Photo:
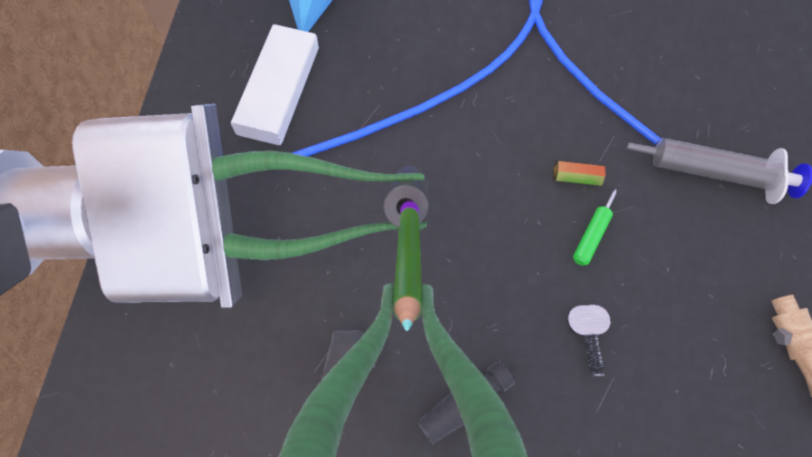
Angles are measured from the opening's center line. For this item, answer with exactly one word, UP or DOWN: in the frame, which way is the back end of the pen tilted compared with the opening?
DOWN
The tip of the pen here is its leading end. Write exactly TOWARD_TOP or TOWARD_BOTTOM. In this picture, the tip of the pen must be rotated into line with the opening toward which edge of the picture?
TOWARD_BOTTOM
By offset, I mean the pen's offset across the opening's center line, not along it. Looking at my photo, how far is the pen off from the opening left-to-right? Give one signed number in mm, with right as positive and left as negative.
+1.9 mm
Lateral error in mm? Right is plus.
1.9 mm
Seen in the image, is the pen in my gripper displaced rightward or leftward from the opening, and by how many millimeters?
Rightward, 1.9 mm
